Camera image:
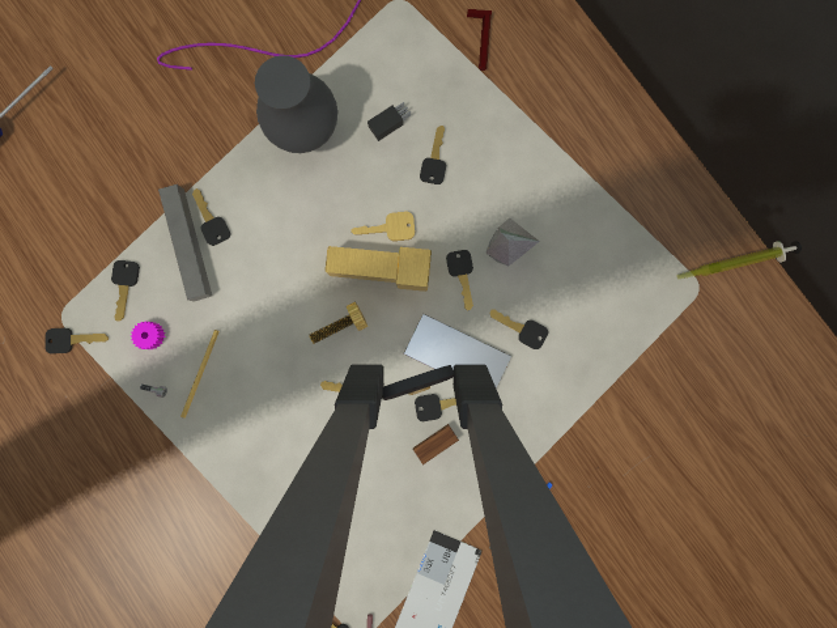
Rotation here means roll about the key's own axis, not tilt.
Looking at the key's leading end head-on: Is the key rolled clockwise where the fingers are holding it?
yes
